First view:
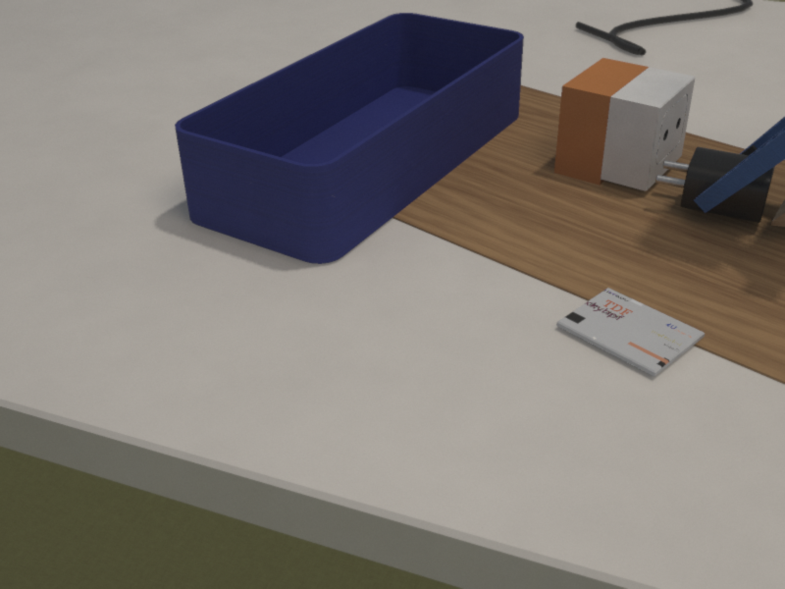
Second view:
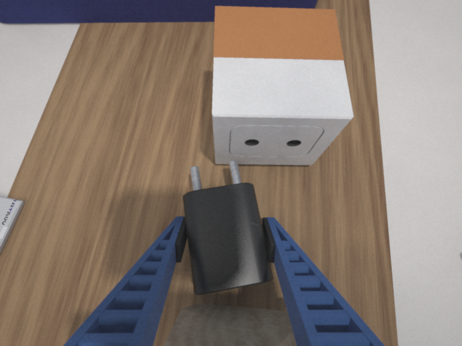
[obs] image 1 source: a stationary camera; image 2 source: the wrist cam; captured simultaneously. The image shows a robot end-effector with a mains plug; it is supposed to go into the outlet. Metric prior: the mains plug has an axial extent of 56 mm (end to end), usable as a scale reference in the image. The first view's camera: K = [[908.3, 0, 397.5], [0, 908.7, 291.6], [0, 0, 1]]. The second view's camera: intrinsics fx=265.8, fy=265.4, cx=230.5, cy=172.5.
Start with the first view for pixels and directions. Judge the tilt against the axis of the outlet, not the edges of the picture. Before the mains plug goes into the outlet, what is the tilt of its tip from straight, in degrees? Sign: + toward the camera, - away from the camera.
+10°
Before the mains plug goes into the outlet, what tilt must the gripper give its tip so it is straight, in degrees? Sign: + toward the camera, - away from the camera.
-10°
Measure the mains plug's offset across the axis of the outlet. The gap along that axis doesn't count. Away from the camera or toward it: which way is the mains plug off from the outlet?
toward
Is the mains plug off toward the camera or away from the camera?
toward the camera
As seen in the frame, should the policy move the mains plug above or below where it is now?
Above
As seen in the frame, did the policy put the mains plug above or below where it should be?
Below
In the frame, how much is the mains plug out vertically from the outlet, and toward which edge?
23.3 mm, toward the bottom edge
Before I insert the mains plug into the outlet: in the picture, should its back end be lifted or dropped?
Dropped
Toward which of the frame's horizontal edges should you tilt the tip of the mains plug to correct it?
Toward the top edge
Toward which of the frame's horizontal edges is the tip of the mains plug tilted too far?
Toward the bottom edge
